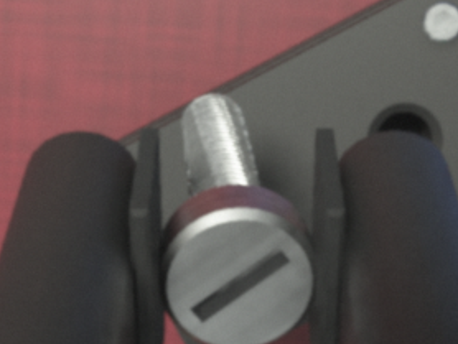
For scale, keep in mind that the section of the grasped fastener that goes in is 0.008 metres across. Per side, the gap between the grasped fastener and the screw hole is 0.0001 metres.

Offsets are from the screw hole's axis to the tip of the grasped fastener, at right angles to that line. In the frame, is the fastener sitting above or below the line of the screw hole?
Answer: Above
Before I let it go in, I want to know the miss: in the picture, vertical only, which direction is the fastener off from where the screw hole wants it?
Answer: Up
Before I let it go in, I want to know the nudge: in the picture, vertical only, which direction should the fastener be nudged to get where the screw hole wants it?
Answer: Down
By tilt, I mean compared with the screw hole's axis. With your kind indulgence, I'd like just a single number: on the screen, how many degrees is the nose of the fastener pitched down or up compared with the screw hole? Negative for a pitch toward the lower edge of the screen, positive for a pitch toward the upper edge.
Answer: +14°
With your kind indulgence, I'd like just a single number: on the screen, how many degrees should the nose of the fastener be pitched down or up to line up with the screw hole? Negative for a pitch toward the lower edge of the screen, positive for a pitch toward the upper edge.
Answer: -14°
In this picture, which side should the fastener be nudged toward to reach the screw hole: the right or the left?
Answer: It should be nudged toward the right.
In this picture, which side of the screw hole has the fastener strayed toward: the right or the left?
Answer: It has strayed toward the left.
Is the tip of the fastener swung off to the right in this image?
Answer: No.
